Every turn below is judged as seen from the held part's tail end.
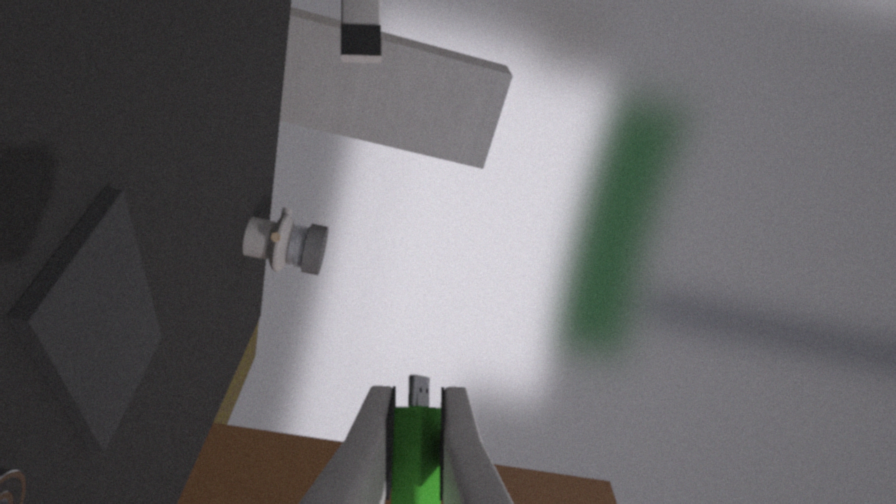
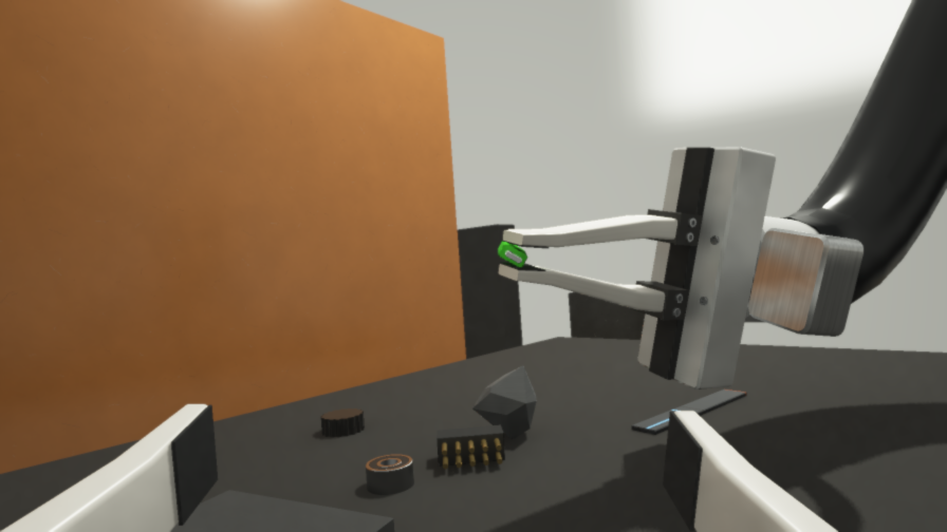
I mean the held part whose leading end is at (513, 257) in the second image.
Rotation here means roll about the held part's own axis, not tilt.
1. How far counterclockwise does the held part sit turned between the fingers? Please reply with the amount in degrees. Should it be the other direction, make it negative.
+23
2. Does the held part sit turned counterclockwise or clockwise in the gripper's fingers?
counterclockwise
